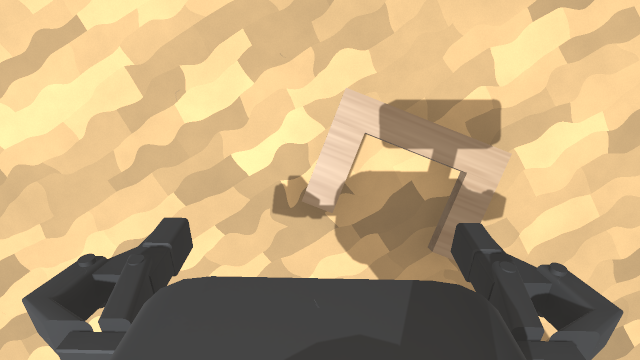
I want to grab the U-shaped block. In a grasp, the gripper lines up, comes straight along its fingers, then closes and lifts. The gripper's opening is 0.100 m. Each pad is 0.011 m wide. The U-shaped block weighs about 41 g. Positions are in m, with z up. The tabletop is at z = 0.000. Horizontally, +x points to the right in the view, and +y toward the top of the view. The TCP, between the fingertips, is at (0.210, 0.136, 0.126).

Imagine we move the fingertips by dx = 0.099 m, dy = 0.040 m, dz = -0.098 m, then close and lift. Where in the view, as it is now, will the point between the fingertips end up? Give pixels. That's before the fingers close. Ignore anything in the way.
(474, 135)

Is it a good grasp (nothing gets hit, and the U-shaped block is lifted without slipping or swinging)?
No
